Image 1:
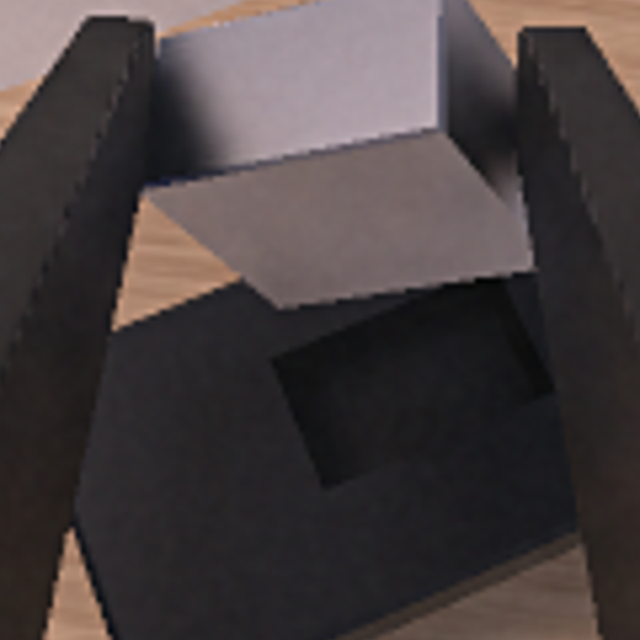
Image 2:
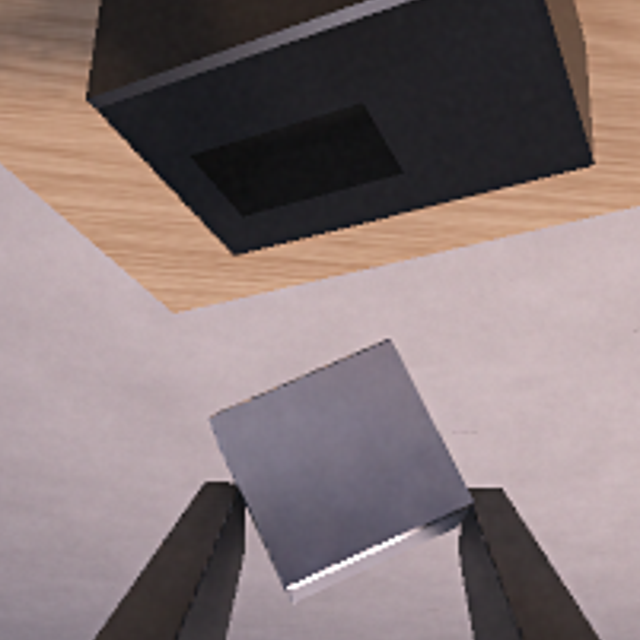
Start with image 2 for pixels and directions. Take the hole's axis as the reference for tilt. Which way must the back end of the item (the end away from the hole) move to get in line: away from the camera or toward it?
Toward it
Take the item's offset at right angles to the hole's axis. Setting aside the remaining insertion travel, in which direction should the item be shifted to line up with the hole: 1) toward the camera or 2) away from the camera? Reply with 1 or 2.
1
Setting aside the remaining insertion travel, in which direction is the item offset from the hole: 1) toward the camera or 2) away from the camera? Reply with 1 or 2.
2
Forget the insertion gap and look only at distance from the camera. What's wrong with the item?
Too far from the camera.
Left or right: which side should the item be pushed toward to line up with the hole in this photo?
left
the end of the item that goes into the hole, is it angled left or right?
left
